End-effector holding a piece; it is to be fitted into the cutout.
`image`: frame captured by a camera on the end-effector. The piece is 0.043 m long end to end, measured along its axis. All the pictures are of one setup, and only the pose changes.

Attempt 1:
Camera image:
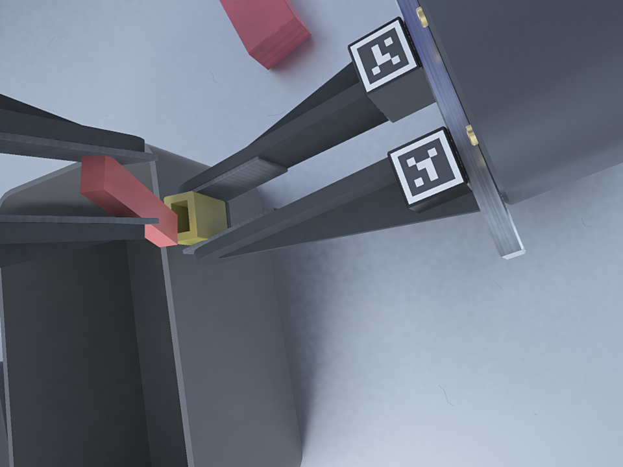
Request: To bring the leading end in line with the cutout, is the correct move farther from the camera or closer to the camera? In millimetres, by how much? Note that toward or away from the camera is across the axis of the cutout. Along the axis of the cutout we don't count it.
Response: Closer, 0.8 mm
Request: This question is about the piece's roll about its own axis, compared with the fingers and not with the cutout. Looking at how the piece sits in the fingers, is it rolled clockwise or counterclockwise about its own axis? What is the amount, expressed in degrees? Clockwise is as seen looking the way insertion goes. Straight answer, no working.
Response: Counterclockwise, 9.0°
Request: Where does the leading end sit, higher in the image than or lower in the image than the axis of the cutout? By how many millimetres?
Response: Lower, 5.1 mm
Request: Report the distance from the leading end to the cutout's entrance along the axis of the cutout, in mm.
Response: 3.6 mm

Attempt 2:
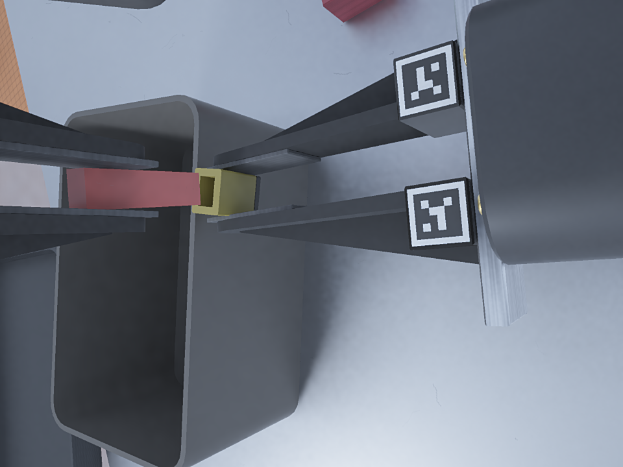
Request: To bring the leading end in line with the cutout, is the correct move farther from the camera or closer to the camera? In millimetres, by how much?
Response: Farther, 2.5 mm
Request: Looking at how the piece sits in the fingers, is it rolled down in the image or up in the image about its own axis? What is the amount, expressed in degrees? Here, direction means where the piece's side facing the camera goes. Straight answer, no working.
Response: Up, 0.1°
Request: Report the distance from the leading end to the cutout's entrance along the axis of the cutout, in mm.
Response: 9.9 mm

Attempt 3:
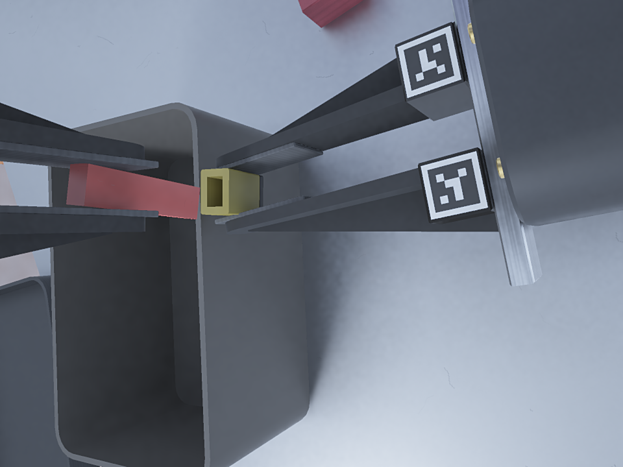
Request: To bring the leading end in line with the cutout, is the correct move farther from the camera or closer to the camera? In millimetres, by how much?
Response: 0.0 mm
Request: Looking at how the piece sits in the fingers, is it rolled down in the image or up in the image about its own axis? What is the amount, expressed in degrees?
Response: Down, 4.7°
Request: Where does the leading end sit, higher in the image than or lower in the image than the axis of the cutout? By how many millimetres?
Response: Lower, 4.6 mm
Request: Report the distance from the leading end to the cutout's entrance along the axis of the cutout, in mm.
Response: 12.2 mm

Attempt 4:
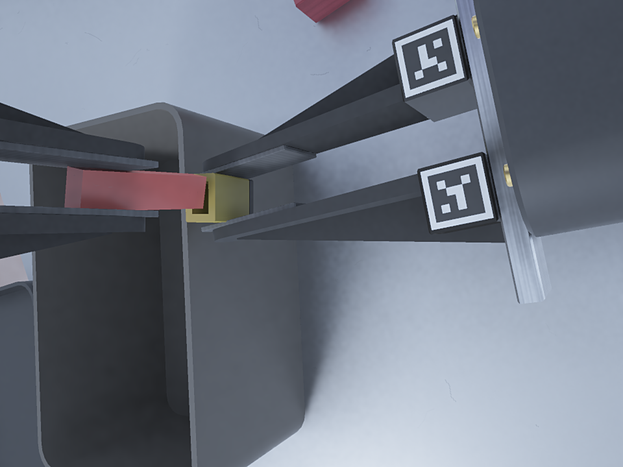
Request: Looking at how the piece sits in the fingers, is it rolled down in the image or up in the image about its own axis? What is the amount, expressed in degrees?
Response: Down, 11.6°
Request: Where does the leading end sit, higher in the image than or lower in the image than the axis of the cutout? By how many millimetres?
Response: Higher, 2.1 mm
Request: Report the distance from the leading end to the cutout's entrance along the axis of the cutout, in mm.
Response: 1.4 mm

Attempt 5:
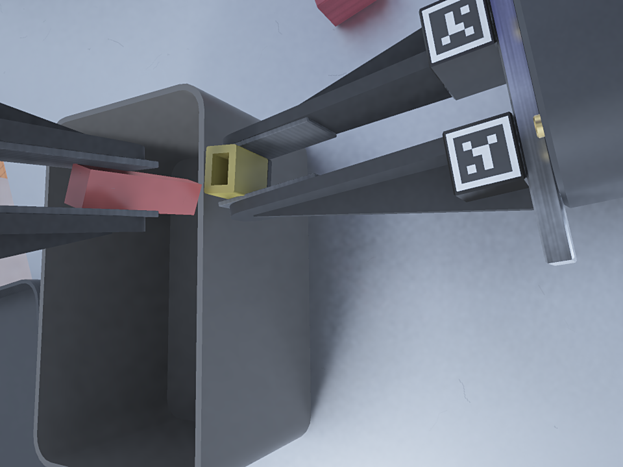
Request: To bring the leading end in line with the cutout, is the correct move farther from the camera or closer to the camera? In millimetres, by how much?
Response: Closer, 5.8 mm
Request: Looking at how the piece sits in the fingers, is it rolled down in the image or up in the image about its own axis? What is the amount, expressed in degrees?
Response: Down, 18.1°
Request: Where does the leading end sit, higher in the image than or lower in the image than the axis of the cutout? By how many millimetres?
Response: Lower, 11.2 mm
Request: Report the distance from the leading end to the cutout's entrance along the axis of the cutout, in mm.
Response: 3.1 mm

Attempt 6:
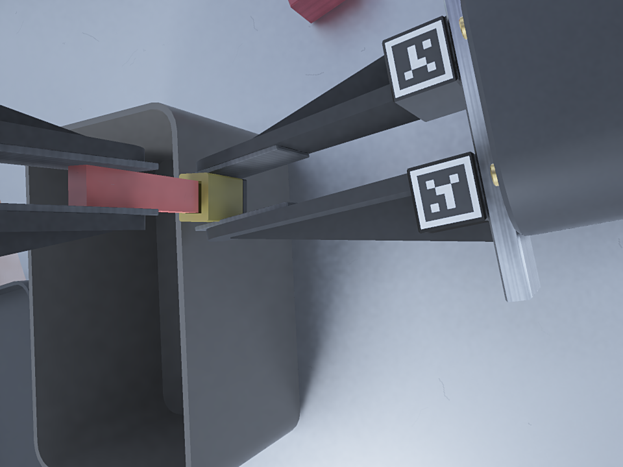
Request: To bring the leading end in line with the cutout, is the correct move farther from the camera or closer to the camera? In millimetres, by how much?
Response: 0.0 mm
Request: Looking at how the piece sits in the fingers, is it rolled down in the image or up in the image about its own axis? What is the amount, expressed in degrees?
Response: 0.0°
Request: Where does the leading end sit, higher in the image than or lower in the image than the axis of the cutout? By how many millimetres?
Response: 0.0 mm
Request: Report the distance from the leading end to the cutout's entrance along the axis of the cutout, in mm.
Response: 1.5 mm

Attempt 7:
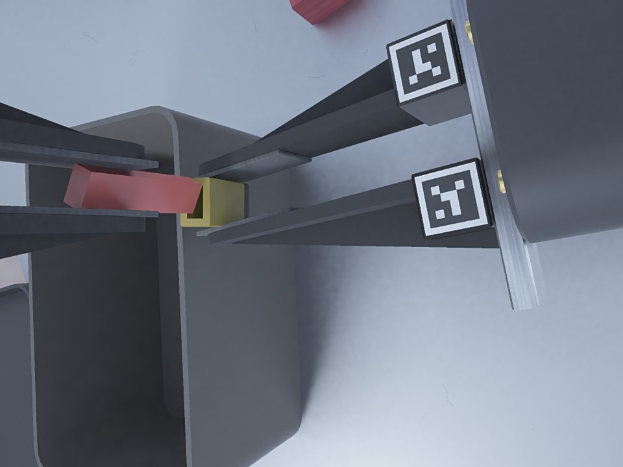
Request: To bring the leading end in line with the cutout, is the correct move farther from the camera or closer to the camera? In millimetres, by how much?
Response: Closer, 1.7 mm
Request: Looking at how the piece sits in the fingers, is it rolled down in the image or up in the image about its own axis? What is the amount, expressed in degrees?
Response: Down, 23.6°
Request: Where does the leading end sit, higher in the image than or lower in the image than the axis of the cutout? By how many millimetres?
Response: Higher, 2.1 mm
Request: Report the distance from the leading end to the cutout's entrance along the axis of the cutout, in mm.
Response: 0.3 mm

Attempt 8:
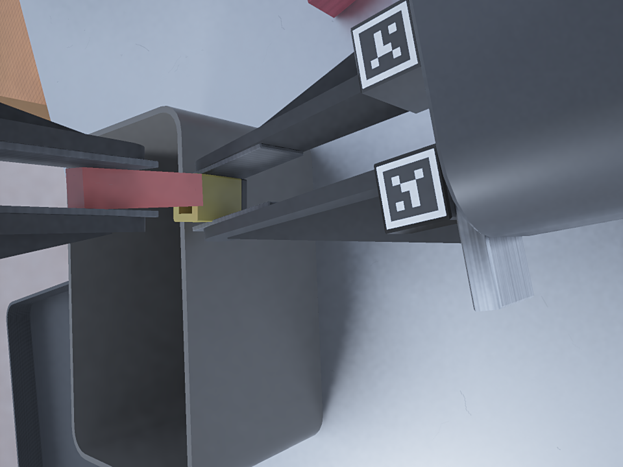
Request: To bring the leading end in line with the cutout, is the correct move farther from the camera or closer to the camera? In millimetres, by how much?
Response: Farther, 5.2 mm
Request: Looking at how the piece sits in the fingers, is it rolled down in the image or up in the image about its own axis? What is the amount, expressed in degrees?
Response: Up, 0.2°
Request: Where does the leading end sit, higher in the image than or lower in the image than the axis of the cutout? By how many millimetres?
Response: Higher, 2.6 mm
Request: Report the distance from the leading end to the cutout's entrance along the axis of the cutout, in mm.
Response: 0.8 mm
